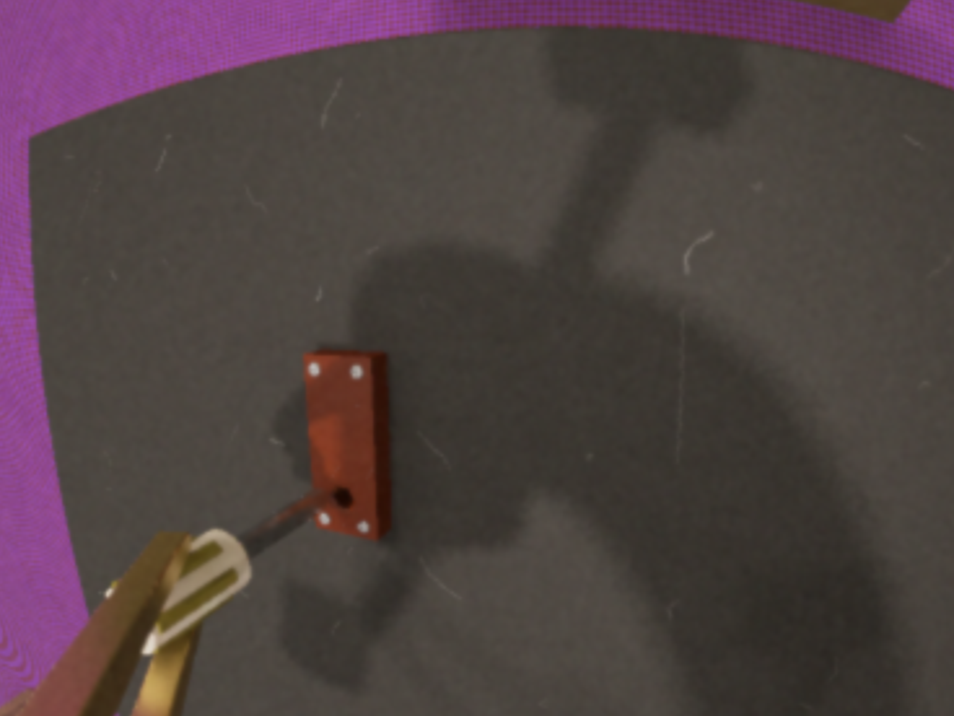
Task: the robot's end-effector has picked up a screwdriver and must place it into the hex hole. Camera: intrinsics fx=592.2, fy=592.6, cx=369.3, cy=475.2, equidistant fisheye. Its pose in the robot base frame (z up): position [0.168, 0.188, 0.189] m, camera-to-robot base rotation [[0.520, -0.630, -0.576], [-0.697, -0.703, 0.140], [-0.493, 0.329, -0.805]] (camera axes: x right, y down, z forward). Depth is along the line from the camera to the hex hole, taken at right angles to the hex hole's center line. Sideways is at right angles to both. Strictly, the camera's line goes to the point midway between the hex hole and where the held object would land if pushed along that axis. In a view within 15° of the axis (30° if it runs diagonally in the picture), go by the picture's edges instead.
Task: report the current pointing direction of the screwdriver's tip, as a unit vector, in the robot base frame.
[0.00, 0.00, -1.00]
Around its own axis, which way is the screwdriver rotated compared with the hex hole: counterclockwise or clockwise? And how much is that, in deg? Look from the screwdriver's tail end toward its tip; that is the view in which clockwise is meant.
Unclear from this view: somewhere between 13° clockwise and 21° counterclockwise. I'd look again from closer, or from another side.
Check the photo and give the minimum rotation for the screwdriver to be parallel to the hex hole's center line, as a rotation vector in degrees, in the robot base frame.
[0, 0, 0]
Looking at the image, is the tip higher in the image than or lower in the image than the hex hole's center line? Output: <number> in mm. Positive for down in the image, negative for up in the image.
-5.2
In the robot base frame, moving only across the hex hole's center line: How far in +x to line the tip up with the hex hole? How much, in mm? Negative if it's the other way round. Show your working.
Move down in the image ≈ 5.2 mm, along [-0.24, -0.97, 0.00]
Move away from the camera ≈ -3.2 mm, along [-0.97, 0.24, 0.00]
x: 5.2 × -0.24 + -3.2 × -0.97 = 1.9 mm
=> 1.9
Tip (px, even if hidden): (322, 497)
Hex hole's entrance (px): (342, 499)
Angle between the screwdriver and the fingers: 32°
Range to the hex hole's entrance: 24.1 cm
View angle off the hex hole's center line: 40°
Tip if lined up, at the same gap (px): (334, 504)
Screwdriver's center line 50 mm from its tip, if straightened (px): (240, 549)
